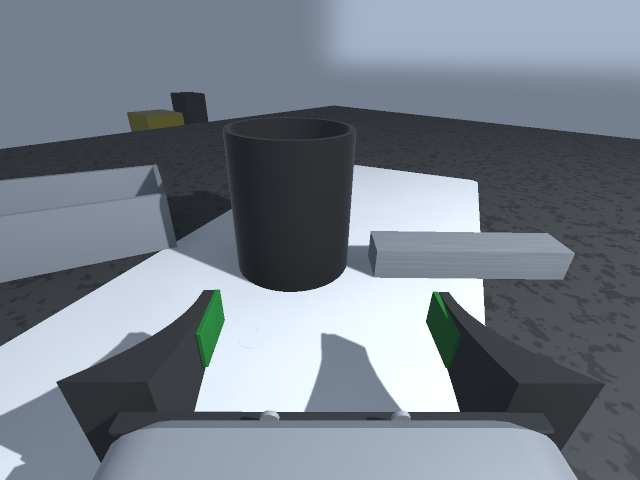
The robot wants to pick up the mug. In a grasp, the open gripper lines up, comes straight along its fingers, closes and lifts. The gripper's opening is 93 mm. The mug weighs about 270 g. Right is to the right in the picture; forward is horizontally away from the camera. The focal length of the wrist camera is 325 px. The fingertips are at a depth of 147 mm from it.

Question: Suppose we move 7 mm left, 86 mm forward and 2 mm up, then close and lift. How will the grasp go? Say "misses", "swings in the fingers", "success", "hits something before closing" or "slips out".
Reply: hits something before closing

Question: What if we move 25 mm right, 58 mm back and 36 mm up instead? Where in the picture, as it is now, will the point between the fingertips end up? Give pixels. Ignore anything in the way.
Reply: (436, 350)

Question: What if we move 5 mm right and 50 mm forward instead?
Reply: (332, 249)

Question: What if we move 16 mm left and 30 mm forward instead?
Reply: (295, 269)

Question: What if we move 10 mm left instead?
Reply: (303, 305)

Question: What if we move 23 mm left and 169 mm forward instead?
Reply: (298, 182)

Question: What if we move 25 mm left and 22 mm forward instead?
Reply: (277, 276)

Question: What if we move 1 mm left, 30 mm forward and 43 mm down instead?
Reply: (322, 329)
